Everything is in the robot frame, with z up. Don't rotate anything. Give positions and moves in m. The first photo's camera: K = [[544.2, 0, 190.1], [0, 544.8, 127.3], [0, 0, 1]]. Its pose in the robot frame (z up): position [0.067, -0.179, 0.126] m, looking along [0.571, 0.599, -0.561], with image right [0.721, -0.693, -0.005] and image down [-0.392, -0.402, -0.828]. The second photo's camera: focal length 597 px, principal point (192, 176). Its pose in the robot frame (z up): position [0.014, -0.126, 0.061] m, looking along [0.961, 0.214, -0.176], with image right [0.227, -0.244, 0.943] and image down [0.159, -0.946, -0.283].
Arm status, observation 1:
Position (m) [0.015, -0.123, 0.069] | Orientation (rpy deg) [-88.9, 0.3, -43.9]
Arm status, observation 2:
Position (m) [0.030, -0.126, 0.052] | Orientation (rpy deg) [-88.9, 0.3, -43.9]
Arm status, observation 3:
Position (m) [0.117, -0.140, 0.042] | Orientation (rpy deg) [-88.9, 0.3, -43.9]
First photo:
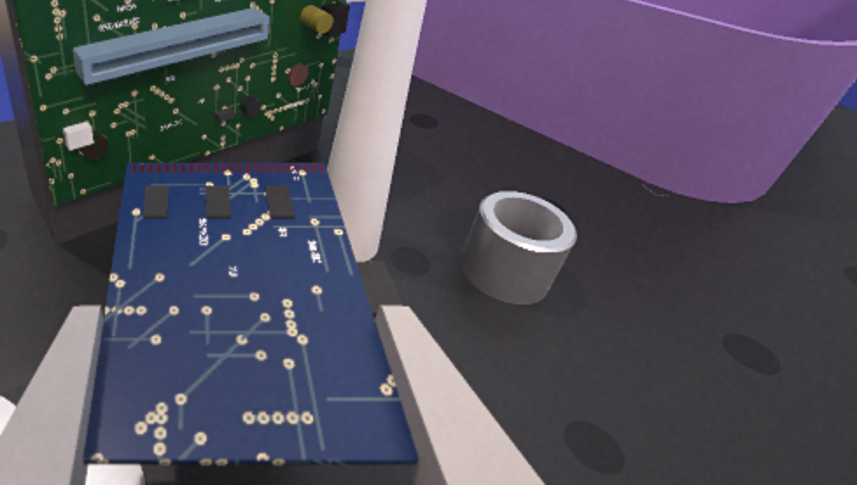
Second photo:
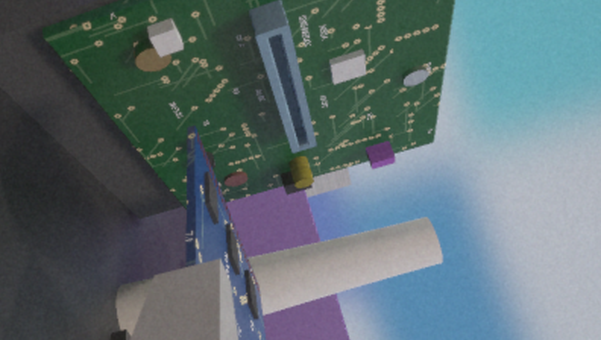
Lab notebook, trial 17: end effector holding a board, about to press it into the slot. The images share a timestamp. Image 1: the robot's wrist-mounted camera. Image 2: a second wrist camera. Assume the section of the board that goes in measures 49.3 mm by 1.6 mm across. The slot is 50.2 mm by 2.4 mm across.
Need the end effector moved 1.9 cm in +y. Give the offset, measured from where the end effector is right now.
[0.000, 0.019, 0.000]
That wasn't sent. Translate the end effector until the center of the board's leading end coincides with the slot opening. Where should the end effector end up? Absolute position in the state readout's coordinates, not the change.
[0.125, -0.116, 0.063]
